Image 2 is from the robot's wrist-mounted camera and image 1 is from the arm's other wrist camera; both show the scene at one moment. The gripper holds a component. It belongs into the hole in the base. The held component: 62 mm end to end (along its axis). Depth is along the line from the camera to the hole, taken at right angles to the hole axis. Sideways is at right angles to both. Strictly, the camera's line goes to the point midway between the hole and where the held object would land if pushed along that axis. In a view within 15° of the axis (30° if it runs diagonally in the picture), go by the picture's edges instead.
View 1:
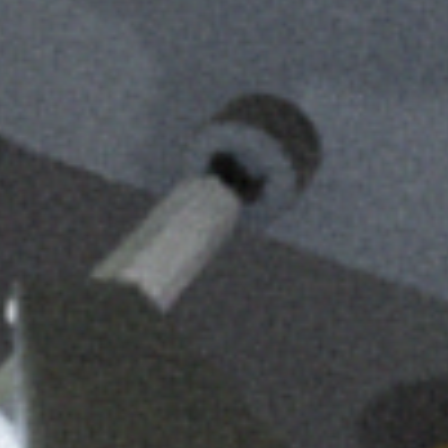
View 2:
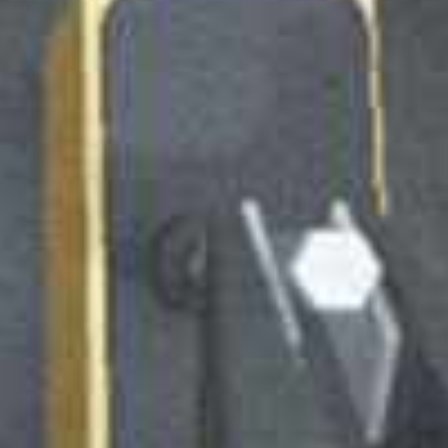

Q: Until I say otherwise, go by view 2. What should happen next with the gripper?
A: It's lined up and straight, so push it straight in.
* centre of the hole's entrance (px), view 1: x=235, y=176
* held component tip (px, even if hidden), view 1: x=209, y=204
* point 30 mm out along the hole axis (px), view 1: x=148, y=271
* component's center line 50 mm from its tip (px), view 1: x=39, y=390
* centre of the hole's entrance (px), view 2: x=210, y=267
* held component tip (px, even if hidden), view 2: x=220, y=266
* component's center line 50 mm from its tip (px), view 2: x=308, y=269
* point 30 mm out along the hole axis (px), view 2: x=252, y=268
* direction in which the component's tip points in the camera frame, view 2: [0.00, 0.18, 0.98]
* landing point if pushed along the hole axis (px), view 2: x=209, y=266
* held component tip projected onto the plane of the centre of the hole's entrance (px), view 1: x=234, y=177
